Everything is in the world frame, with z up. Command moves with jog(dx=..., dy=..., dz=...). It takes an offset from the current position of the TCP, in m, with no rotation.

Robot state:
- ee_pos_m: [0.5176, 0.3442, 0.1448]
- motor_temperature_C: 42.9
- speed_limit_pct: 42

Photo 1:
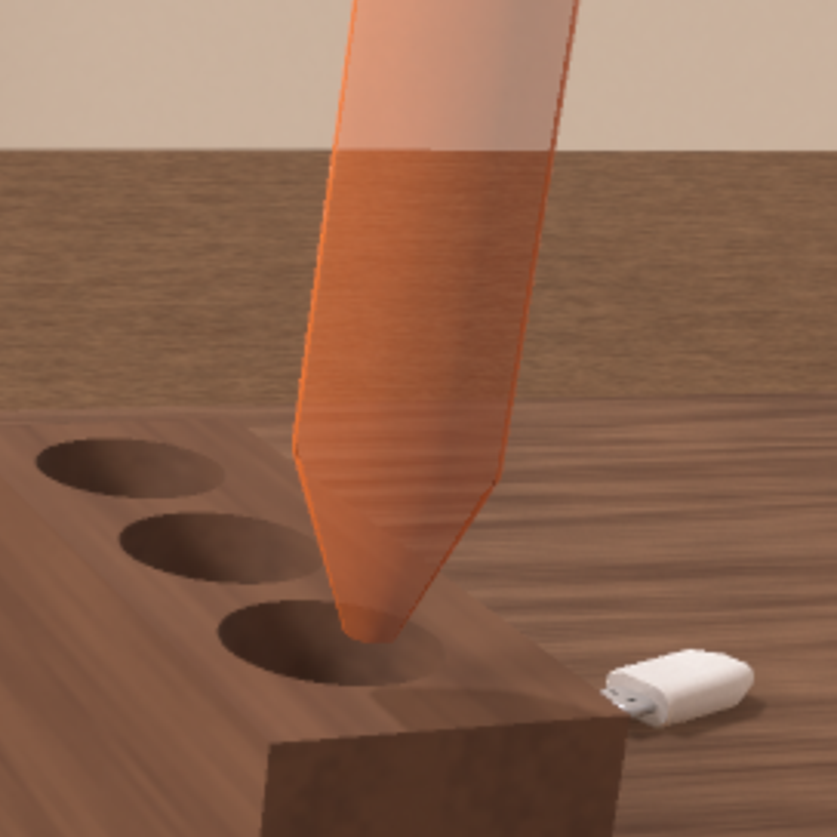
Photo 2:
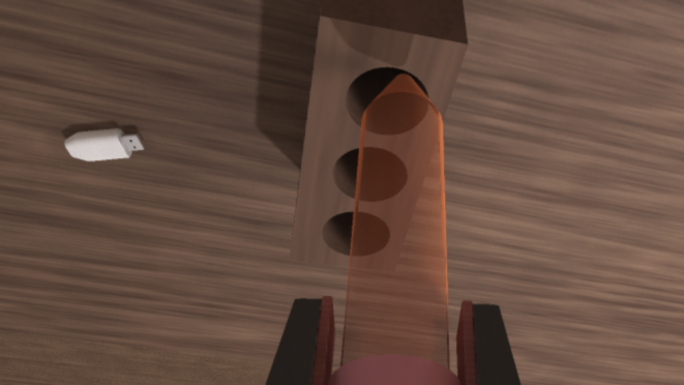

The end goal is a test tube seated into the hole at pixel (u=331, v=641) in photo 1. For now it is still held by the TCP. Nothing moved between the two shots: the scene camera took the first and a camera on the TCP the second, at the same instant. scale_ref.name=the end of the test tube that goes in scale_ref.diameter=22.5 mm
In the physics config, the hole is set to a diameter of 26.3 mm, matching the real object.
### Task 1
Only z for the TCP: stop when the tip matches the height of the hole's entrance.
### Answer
jog(dx=0.0000, dy=0.0000, dz=-0.0063)
